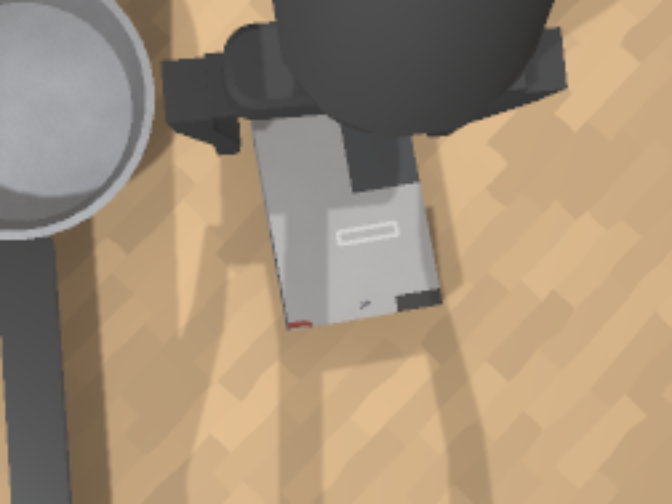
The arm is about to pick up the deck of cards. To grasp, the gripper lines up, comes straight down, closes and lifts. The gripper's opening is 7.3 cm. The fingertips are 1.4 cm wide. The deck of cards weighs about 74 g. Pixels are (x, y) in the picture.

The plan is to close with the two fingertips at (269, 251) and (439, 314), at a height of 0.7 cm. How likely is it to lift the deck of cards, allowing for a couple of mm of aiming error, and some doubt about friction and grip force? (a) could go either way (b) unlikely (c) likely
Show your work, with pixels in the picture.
Way in: a finger hits the deck of cards at (276, 233).
Answer: b
